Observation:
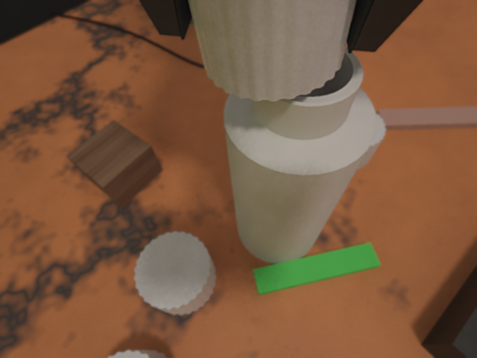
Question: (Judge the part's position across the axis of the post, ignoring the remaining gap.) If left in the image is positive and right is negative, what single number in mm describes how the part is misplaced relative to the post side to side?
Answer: +8.8 mm
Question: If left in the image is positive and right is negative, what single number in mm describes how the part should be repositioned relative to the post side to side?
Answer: -8.8 mm
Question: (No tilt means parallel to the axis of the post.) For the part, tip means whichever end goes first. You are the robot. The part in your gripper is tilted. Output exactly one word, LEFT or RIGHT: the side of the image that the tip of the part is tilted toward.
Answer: RIGHT
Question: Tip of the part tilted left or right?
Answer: Right
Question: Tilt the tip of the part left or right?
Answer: Left
